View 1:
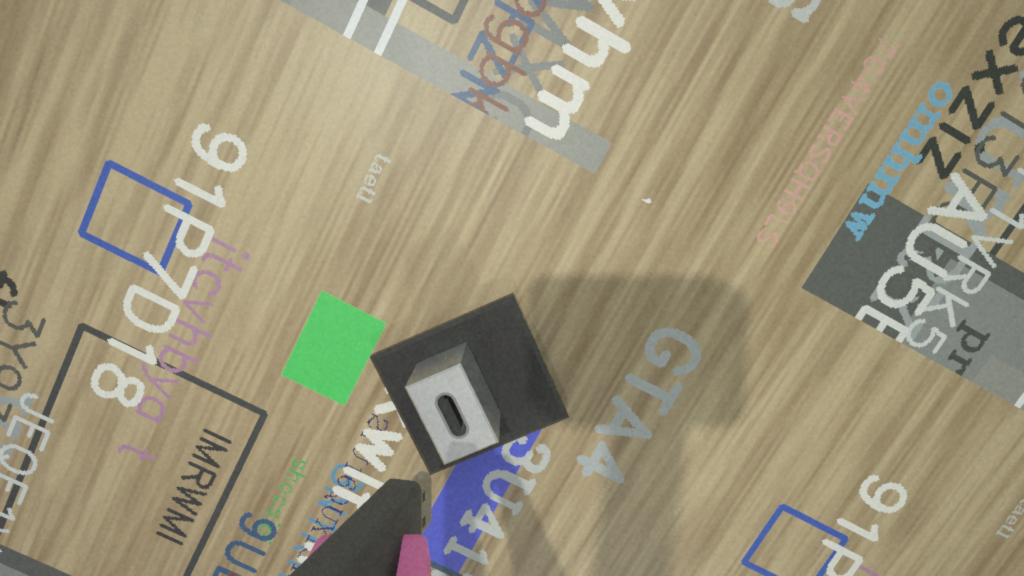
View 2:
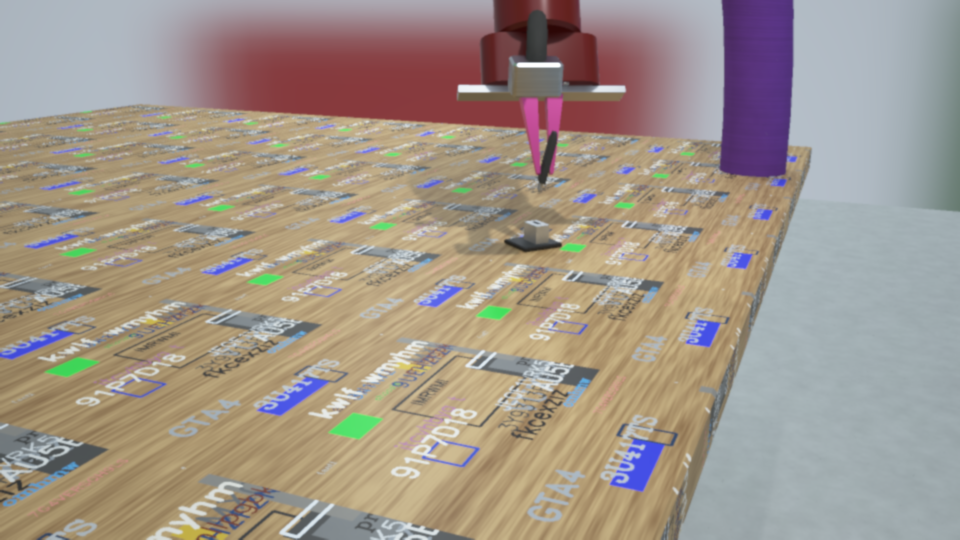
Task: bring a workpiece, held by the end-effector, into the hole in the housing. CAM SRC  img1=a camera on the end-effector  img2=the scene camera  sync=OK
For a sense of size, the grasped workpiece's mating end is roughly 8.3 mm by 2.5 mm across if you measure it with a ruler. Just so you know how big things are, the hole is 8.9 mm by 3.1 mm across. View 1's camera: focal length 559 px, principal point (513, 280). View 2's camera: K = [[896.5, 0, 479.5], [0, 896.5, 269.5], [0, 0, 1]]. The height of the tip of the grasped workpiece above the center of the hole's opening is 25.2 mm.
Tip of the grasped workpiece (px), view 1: (424, 497)
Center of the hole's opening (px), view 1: (452, 415)
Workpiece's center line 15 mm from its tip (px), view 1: (377, 554)
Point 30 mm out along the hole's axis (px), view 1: (428, 507)
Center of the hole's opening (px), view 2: (536, 223)
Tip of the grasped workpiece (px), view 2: (539, 190)
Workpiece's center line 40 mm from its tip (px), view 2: (552, 140)
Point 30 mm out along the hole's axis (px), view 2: (537, 184)
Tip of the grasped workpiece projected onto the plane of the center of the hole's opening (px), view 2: (538, 222)
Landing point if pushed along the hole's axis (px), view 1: (444, 423)
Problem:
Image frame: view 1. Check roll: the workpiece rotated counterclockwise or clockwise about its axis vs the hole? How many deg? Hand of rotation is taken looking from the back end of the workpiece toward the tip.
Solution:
Clockwise, 24 deg
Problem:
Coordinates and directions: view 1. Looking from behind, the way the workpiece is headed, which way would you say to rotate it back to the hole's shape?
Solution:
Counterclockwise.
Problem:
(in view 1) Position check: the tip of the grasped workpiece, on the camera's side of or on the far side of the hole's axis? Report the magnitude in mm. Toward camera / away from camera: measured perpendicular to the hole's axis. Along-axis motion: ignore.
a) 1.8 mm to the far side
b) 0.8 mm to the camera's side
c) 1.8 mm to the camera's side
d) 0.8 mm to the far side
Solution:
a
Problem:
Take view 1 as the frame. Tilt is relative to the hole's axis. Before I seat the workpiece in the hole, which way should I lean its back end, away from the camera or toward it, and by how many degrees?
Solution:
Away from the camera, by 3 degrees.
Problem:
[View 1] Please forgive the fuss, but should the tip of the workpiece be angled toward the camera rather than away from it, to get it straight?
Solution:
Yes
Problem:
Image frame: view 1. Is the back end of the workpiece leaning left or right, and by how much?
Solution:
Left, 14°
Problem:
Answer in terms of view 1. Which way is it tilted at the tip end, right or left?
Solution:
right
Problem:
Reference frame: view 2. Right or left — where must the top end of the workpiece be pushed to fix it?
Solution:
It must be pushed to the left.
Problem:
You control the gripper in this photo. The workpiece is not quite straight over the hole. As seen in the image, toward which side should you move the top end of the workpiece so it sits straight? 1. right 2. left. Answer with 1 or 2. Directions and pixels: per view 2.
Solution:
2
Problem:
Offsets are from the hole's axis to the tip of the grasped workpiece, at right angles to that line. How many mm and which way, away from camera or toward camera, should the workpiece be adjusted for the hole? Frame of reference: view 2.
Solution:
1.7 mm toward the camera.
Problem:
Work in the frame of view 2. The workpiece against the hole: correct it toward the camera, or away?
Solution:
toward the camera
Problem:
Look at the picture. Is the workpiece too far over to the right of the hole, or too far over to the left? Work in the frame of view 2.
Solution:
right
